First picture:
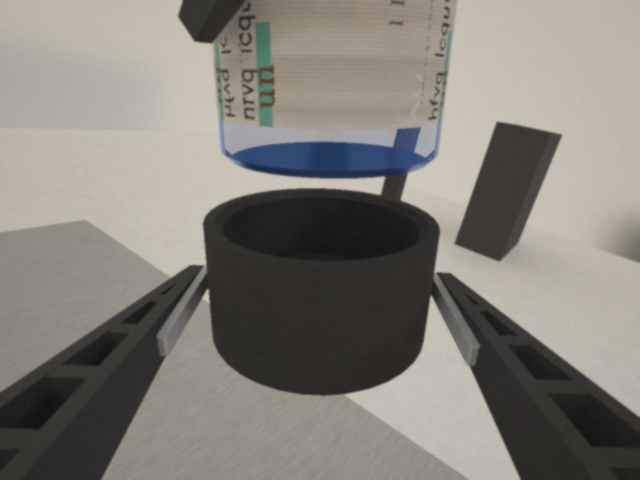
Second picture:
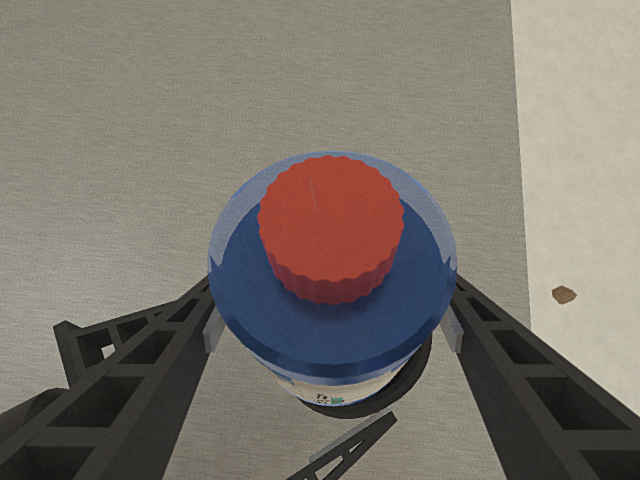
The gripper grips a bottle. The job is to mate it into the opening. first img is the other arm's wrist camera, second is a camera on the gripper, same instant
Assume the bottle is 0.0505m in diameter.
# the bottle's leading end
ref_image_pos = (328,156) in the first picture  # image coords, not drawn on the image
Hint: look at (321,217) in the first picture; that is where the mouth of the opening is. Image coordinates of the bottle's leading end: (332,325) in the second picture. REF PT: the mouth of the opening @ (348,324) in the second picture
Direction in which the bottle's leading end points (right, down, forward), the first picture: [-0.01, 0.93, 0.38]

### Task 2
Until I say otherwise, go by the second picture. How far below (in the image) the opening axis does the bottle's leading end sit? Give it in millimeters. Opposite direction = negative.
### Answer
5.1
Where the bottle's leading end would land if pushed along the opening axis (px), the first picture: (326,227)
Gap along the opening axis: 18.2 mm
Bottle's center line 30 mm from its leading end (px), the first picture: (331,14)

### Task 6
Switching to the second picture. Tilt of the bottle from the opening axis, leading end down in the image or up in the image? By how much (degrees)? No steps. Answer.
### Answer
Down, 1 degree

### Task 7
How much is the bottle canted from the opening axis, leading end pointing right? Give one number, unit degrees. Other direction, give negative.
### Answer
1

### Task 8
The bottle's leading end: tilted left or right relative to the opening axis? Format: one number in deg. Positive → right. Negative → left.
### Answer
1
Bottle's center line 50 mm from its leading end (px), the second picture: (331,266)
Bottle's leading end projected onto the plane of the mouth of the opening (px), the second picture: (331,337)
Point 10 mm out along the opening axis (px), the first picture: (322,181)

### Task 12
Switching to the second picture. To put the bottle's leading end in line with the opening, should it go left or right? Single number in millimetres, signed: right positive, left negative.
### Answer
6.4

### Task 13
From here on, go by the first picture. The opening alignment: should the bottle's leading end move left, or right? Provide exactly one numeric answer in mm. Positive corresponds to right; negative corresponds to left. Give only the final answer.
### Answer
-1.3

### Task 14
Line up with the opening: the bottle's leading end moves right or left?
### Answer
Left

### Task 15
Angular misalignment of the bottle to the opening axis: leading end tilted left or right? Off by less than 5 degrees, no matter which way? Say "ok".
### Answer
ok
